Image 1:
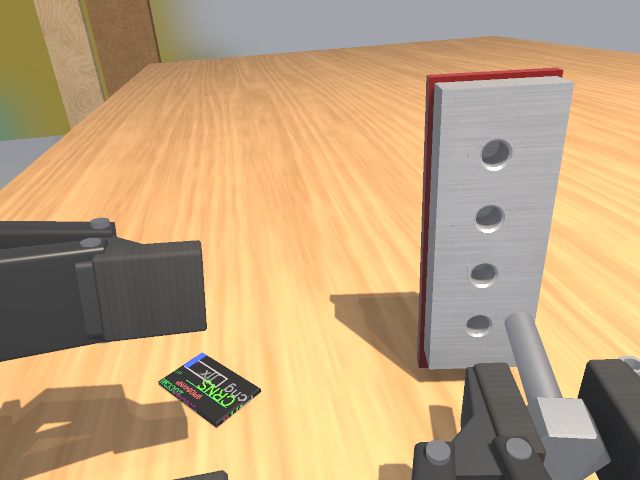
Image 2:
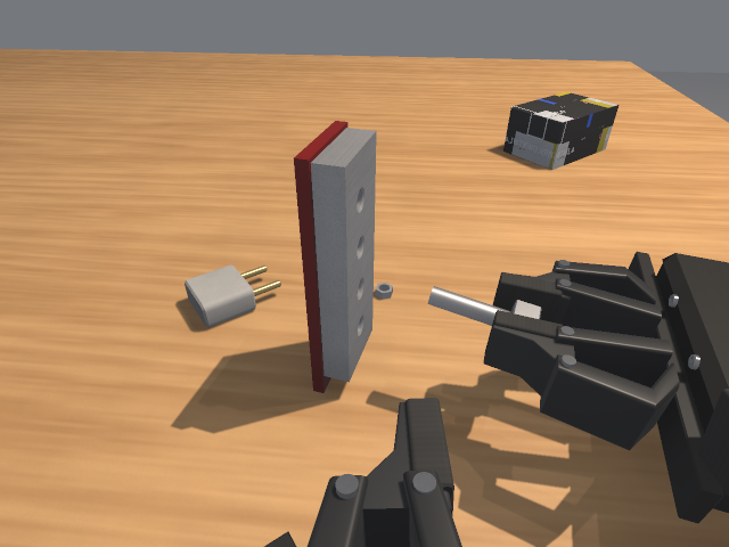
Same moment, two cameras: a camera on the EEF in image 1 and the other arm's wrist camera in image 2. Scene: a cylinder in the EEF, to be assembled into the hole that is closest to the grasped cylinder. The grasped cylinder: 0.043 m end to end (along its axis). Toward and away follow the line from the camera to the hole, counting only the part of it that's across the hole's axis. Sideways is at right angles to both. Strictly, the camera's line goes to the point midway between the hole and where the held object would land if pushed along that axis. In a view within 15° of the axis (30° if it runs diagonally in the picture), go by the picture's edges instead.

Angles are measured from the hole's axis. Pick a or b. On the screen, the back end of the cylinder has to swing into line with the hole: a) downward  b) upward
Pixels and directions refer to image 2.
b
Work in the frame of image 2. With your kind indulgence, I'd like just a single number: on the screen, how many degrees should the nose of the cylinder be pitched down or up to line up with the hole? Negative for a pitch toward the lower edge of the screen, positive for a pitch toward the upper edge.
-8.0°
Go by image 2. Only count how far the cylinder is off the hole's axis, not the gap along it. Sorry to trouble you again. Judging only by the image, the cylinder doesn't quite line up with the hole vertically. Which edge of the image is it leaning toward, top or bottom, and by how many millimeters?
Top, 3.1 mm
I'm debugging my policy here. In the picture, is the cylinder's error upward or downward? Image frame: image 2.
Upward
